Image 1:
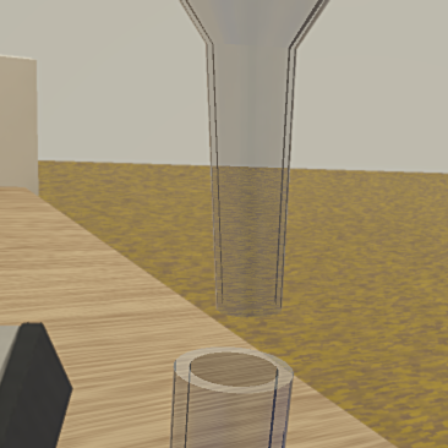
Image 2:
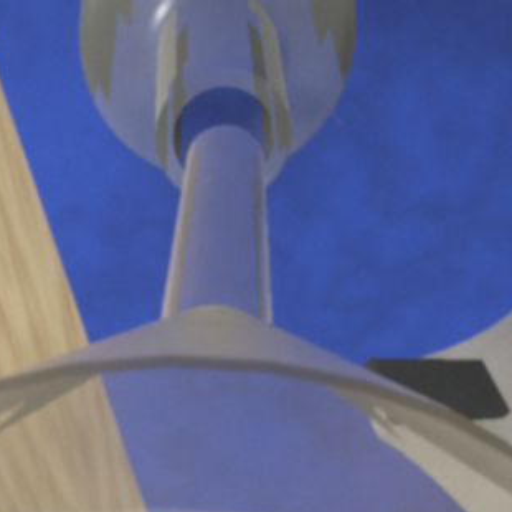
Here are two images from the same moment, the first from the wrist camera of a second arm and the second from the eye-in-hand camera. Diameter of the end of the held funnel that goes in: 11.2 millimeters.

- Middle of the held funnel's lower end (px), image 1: (249,308)
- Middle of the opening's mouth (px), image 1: (234,368)
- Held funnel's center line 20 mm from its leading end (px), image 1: (250,158)
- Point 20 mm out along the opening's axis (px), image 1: (246,228)
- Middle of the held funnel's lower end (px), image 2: (225,162)
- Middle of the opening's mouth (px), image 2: (223,139)
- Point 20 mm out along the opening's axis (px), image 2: (228,225)
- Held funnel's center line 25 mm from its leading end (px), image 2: (217,297)
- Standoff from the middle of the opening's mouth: 8.9 mm
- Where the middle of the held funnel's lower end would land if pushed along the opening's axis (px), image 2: (223,127)
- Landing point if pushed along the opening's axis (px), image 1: (243,367)

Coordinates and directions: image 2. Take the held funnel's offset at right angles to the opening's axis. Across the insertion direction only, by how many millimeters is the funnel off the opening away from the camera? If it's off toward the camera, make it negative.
-1.5 mm

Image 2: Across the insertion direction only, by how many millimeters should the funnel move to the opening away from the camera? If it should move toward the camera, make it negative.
+1.5 mm

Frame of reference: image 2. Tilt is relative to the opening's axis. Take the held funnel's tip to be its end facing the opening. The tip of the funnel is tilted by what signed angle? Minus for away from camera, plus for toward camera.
+3°

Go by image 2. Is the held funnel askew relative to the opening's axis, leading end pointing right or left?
Right

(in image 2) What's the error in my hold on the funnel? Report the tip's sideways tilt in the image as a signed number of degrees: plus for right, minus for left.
4°

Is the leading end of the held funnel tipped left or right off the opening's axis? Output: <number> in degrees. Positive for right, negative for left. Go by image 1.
4

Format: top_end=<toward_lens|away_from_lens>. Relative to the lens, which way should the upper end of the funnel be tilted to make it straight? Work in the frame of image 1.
top_end=toward_lens

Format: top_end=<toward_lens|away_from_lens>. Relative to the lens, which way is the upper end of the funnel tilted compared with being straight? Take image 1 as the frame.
top_end=away_from_lens

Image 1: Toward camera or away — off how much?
0.6 mm away from the camera.

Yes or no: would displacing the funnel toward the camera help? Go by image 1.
Yes
